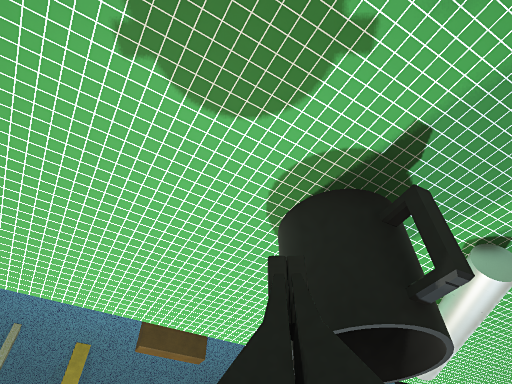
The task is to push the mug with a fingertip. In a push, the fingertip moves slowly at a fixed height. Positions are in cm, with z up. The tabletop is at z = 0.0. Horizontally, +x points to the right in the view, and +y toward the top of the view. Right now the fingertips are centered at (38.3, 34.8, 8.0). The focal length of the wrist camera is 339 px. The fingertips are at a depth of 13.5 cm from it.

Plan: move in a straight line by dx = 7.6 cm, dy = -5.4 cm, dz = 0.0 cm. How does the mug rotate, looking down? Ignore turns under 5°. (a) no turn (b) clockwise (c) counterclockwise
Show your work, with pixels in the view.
The push goes from (285, 265) to (429, 324).
In the view, it goes mostly right.
The center of mass is at (353, 272). Projected to the push's height, it's at (370, 340).
The push's line passes above the center of mass.
Pushing right, above the center of mass, turns it clockwise.
Answer: b

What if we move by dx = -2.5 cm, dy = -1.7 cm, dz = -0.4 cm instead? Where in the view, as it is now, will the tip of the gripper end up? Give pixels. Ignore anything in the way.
(226, 278)

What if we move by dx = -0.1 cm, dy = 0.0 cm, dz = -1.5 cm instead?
(281, 235)

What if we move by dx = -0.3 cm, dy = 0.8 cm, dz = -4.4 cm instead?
(274, 178)

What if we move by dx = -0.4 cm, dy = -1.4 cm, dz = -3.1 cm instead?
(272, 227)
